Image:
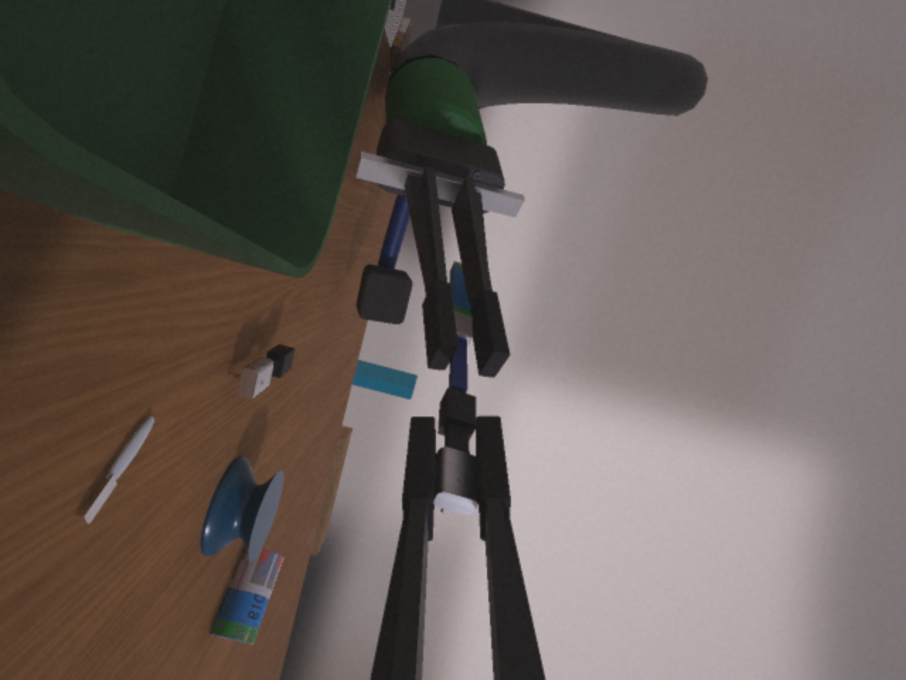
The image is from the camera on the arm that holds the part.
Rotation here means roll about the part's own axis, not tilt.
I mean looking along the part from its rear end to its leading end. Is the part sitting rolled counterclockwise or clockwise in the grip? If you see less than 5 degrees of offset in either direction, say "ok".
clockwise
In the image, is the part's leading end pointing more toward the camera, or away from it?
away
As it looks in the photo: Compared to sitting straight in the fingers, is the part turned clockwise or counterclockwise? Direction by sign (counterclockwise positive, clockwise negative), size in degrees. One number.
-22
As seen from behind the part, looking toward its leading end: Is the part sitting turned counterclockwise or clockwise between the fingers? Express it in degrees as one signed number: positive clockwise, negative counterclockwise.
22
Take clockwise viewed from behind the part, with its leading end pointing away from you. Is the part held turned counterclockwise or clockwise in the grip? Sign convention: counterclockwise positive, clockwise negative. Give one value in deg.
-22
